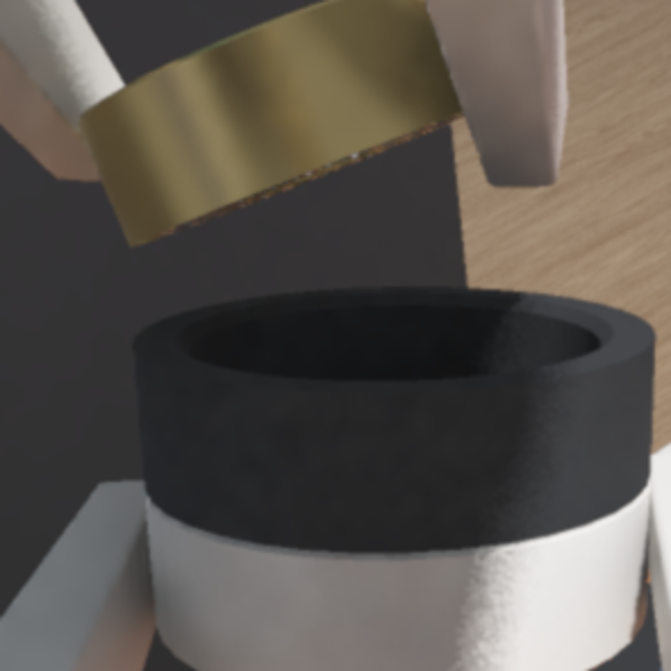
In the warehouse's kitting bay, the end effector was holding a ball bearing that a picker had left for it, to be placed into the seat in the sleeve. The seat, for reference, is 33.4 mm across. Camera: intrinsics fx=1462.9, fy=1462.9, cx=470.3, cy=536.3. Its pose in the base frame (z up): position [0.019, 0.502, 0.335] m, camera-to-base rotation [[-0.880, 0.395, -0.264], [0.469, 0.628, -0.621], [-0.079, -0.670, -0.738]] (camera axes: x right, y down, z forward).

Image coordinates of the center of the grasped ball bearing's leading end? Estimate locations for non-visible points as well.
x=315, y=174

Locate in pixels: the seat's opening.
x=395, y=330

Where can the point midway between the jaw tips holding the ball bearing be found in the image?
x=308, y=150

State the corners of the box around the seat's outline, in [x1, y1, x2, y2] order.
[188, 294, 601, 377]

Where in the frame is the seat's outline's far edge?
x=390, y=294

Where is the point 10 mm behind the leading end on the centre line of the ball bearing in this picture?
x=268, y=57

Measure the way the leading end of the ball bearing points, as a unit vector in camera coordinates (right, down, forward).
[0.36, 0.90, 0.24]

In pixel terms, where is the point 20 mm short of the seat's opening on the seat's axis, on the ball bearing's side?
x=389, y=72

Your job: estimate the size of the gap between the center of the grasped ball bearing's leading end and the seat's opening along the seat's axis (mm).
11.7 mm

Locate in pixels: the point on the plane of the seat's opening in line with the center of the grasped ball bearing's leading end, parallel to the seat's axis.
x=321, y=312

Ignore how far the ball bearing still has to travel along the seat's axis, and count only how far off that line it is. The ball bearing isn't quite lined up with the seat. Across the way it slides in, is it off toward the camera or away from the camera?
away

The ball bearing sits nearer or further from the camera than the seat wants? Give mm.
Further, 8.5 mm.

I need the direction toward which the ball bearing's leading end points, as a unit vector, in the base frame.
[-0.02, 0.59, -0.81]

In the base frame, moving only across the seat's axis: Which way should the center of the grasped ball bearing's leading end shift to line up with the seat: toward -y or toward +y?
+y

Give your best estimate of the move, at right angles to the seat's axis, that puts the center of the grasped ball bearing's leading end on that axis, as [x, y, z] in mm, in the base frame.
[-3.0, 9.6, 3.3]

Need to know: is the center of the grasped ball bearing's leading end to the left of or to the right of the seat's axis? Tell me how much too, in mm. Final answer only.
Left, 6.2 mm

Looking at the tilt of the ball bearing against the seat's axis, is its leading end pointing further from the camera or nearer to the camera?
Nearer

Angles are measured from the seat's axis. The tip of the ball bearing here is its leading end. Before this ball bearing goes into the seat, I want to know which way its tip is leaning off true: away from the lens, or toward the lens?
Toward the lens

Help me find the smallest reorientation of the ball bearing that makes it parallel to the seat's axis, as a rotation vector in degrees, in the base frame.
[-12, -14, -10]

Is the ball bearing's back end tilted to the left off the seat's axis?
Yes

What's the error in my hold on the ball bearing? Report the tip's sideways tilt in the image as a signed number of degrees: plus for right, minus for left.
20°
